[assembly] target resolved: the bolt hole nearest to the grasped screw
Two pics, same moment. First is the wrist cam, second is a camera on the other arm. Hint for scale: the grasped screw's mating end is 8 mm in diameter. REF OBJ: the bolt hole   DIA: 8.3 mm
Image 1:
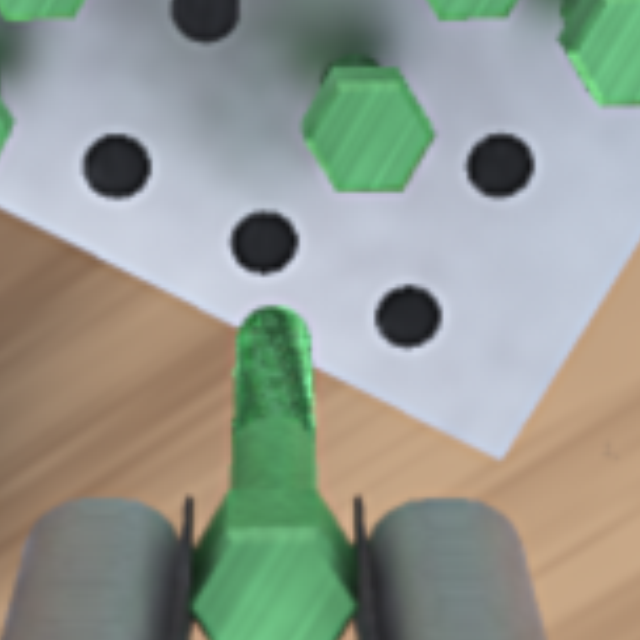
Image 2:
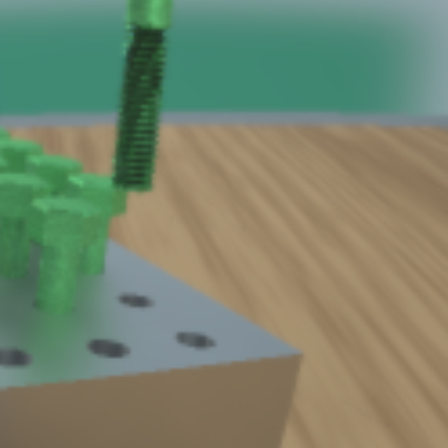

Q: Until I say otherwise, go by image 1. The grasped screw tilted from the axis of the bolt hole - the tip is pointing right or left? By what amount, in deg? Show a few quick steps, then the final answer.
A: Tip at [273, 338]
50 mm back along its center line: [273, 572]
If it were straight, that would be at [296, 573]
The difference has a component of 22.2 px left
At about 12.51 px/mm, that's 22.2 / 12.51 = 1.8 mm
Its tail end leans asin(1.8 / 50) = 2° that way, so its tip points right
Answer: Right, 2°
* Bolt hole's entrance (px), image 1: [264, 242]
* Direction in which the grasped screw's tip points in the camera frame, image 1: [0.00, -0.23, 0.97]
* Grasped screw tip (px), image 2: [131, 187]
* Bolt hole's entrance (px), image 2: [108, 348]
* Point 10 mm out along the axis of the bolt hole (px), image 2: [115, 297]
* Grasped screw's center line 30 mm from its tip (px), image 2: [148, 15]
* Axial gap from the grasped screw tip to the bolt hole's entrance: 30.5 mm
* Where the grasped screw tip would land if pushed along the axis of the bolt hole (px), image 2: [108, 348]
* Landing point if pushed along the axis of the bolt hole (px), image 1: [264, 242]
